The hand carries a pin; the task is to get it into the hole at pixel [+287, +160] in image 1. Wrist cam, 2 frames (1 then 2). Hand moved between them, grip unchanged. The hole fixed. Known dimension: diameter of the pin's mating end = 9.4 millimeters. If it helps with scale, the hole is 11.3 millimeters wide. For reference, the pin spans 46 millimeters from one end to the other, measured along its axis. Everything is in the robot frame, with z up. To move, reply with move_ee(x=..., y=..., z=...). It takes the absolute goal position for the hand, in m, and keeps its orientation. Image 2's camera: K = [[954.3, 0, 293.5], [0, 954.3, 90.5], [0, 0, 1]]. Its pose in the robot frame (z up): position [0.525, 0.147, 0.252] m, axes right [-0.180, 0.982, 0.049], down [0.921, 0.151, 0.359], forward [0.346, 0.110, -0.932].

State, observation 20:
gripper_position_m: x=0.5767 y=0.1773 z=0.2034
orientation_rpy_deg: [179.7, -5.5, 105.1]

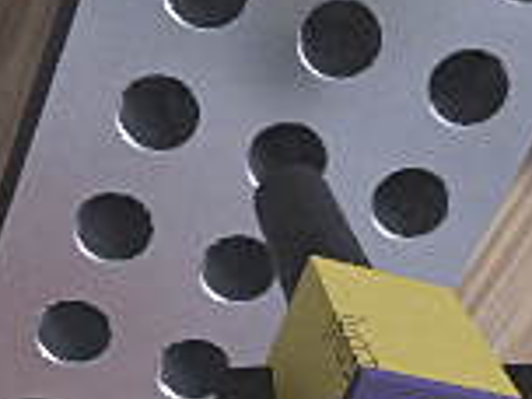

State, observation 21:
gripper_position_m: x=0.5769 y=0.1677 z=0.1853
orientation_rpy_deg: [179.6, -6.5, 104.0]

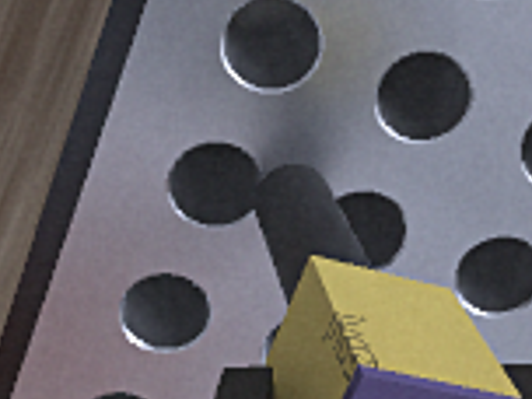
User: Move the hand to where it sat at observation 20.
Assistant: move_ee(x=0.5767, y=0.1773, z=0.2034)
